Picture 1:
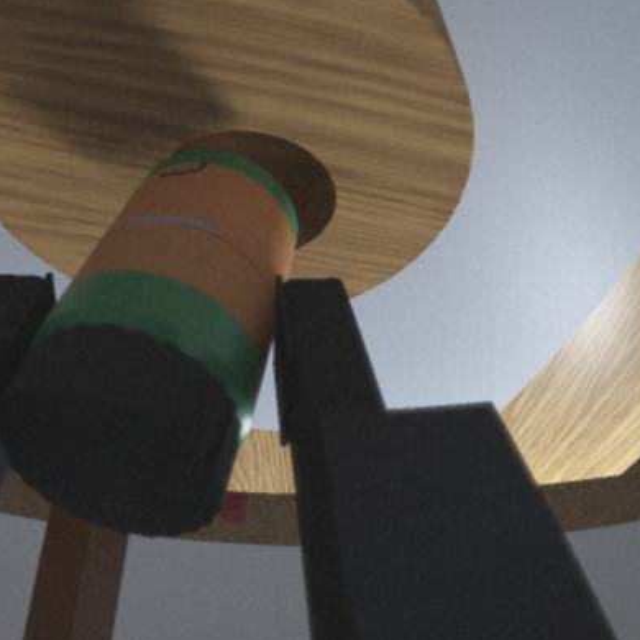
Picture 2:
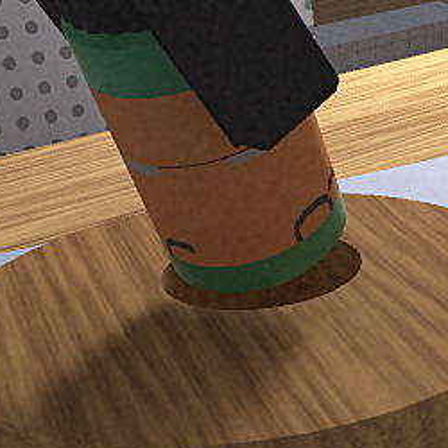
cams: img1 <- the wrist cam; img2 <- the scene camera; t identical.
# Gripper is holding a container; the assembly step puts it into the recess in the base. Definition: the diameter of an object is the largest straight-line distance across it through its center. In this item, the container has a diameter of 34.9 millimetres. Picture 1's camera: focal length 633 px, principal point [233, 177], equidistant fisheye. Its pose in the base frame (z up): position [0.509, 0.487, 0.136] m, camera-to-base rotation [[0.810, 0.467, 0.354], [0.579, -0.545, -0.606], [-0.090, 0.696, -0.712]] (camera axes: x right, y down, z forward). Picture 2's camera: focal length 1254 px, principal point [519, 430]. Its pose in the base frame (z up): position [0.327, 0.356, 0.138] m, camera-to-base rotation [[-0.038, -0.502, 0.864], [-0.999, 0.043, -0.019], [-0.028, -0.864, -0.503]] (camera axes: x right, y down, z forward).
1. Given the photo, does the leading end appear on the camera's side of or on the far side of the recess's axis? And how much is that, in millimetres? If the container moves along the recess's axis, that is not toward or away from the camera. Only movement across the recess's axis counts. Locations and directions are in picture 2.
5.8 mm to the camera's side
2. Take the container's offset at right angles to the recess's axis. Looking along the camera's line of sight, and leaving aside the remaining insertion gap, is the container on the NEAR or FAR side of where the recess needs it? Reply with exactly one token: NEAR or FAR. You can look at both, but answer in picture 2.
NEAR
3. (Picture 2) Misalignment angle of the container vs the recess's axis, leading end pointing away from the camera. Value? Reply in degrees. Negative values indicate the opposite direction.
13.7
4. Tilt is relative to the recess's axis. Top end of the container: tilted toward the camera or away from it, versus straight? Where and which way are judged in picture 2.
Toward
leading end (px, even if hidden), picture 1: [216, 219]
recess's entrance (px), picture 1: [245, 200]
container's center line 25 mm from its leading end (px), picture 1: [184, 291]
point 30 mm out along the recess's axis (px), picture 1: [233, 313]
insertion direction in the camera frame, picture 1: [0.09, -0.70, 0.71]
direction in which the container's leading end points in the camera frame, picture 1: [0.21, -0.46, 0.86]
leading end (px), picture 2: [262, 241]
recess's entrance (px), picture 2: [262, 268]
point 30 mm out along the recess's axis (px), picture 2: [241, 121]
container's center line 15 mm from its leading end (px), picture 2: [236, 177]
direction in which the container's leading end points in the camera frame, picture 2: [0.17, 0.68, 0.71]
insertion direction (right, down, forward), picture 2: [0.03, 0.86, 0.50]
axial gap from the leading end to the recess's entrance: 7.9 mm
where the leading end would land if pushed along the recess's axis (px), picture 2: [267, 278]
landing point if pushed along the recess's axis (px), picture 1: [220, 193]
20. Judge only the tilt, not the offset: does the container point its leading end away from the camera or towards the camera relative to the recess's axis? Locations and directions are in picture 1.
away
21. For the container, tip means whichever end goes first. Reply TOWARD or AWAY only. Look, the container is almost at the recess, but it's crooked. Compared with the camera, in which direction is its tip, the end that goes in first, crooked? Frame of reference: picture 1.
AWAY
